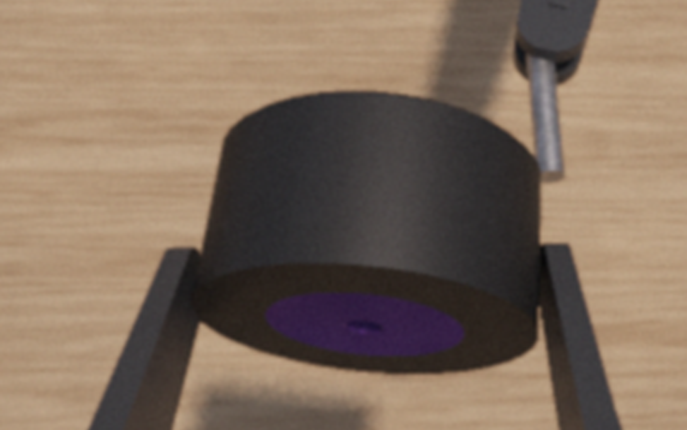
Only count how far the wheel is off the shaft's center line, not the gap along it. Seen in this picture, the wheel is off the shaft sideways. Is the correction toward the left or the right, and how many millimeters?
Toward the right, 23.0 mm

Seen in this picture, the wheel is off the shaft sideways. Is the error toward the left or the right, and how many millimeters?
Toward the left, 23.0 mm

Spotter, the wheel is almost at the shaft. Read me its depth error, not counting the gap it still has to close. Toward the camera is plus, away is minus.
+15.7 mm

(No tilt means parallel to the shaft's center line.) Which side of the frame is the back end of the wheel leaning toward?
Left

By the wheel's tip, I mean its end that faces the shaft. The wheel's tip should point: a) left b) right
a

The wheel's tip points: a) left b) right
b
